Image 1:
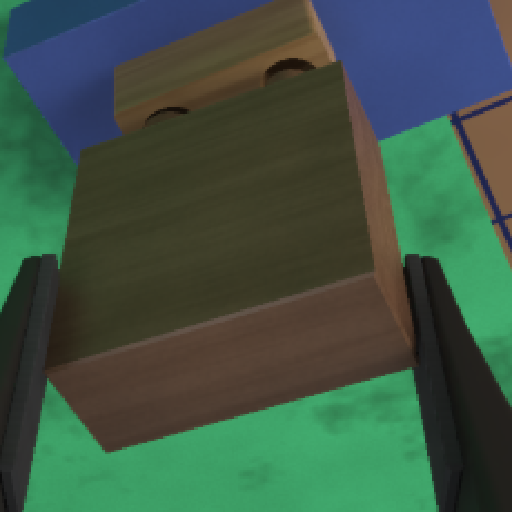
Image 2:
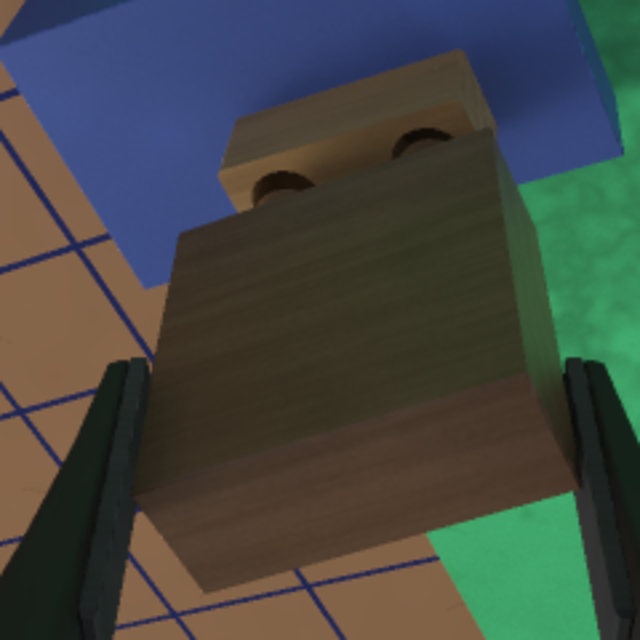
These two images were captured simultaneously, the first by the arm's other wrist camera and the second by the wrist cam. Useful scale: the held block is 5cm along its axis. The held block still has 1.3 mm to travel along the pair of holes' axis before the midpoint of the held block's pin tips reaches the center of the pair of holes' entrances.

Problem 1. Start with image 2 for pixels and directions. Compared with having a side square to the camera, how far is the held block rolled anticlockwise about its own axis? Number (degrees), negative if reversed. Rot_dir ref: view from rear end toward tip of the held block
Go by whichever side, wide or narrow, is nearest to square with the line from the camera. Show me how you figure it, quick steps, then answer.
Across its tip, its midline runs from (259, 221) to (459, 153)
Square to the camera, that would run from (249, 187) to (466, 188)
So it's rolled about 23° anticlockwise
So: 23

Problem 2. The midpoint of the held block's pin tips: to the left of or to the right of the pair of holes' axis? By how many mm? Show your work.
Tip at (357, 187), pair of holes at (356, 179)
Gap along the axis ≈ 1.3 mm
Pushed straight in, it lands at (358, 182)
Its miss has a component of 2.9 px to the right
Scale that way ≈ 7.54 px/mm
Offset = 2.9 / 7.54 = 0.4 mm
So: Right, 0.4 mm

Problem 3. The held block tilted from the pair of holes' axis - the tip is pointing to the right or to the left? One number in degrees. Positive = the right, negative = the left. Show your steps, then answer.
Tip at (357, 187)
30 mm back along its center line: (356, 349)
If it were straight, that would be at (332, 348)
The difference has a component of 24.3 px to the right
At about 8.98 px/mm, that's 24.3 / 8.98 = 2.7 mm
Its rear end leans asin(2.7 / 30) = 5° that way, so its tip points to the left
So: -5

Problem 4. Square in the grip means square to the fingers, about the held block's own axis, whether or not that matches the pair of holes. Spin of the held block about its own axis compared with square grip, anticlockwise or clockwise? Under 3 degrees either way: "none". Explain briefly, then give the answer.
Across its tip, its midline runs from (259, 221) to (459, 153)
Square in the fingers, that would run from (249, 187) to (466, 188)
So it's rolled about 23° anticlockwise
So: Anticlockwise
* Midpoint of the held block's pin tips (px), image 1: (229, 109)
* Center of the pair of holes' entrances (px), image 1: (231, 106)
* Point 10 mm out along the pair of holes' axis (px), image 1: (237, 147)
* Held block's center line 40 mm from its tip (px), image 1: (231, 306)
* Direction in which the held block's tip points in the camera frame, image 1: [-0.01, -0.52, 0.86]
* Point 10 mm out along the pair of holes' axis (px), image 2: (348, 226)
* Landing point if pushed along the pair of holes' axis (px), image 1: (229, 104)
